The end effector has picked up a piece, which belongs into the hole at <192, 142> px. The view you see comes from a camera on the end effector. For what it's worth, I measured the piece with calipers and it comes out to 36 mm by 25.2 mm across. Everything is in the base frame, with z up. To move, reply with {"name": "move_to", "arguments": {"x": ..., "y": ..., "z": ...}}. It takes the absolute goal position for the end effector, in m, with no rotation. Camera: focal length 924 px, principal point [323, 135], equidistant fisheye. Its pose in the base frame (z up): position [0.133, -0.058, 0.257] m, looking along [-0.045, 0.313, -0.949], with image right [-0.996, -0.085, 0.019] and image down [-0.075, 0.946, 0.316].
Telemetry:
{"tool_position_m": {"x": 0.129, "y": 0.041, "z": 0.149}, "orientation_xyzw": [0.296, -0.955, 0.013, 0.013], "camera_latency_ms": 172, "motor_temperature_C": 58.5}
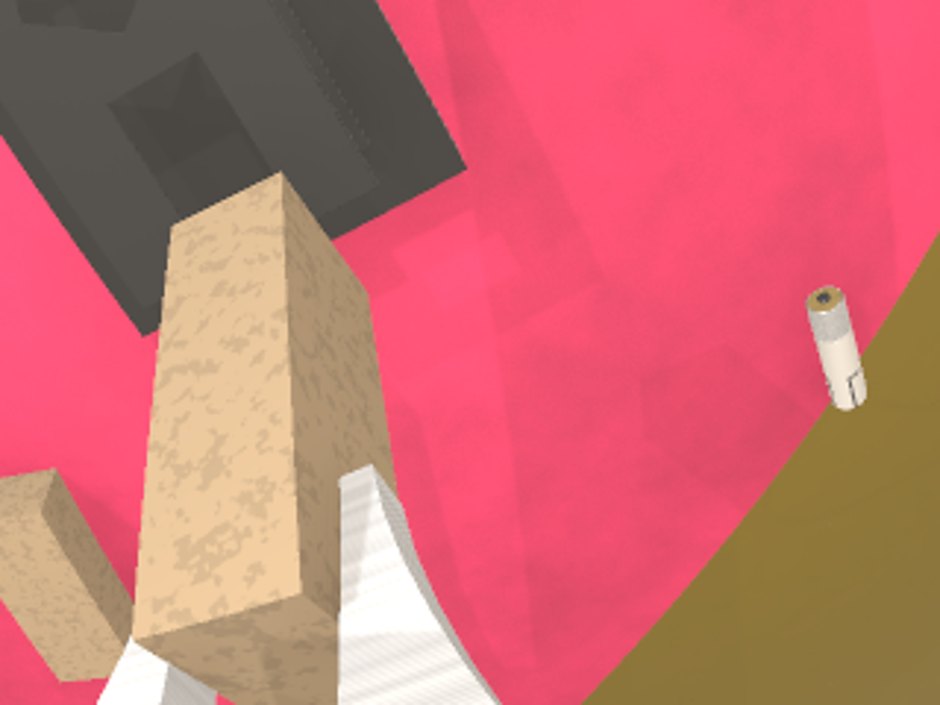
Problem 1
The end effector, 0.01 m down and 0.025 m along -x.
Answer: {"name": "move_to", "arguments": {"x": 0.104, "y": 0.041, "z": 0.139}}
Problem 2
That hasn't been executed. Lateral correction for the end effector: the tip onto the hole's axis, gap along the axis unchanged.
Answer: {"name": "move_to", "arguments": {"x": 0.150, "y": 0.029, "z": 0.149}}
